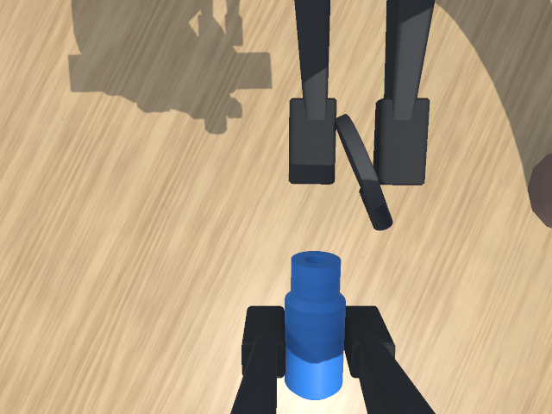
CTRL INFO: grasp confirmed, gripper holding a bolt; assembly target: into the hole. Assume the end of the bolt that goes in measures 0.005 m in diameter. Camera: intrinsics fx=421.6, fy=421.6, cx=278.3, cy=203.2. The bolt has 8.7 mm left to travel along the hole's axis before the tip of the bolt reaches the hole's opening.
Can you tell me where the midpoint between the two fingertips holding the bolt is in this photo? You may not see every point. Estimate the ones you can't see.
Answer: (354, 182)
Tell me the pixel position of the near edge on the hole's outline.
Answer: (314, 263)
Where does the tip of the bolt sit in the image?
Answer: (383, 224)
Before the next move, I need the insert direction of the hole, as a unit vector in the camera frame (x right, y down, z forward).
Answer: [0.00, 0.97, 0.23]
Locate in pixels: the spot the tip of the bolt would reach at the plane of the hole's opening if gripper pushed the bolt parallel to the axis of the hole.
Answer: (381, 258)
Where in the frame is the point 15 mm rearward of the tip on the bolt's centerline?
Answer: (363, 172)
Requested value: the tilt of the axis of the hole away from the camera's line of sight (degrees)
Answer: 69.6
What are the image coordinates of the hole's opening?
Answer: (315, 259)
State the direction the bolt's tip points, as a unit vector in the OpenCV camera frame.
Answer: [0.41, 0.80, 0.45]
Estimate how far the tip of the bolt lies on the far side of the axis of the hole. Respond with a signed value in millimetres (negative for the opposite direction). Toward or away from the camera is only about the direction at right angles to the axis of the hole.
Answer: 2.9
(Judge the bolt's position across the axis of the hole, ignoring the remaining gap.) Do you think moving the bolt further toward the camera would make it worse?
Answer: No
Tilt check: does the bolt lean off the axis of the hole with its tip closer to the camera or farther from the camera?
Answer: Farther
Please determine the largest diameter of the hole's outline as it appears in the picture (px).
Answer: 23
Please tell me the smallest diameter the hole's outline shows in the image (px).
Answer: 8
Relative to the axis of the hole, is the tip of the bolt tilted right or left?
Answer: Right
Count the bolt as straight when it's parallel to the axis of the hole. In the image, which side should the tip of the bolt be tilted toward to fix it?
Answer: Left
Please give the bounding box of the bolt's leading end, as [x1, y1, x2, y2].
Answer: [373, 218, 393, 231]
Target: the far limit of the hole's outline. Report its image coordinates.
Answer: (316, 255)
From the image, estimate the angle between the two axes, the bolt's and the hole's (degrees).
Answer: 28.8
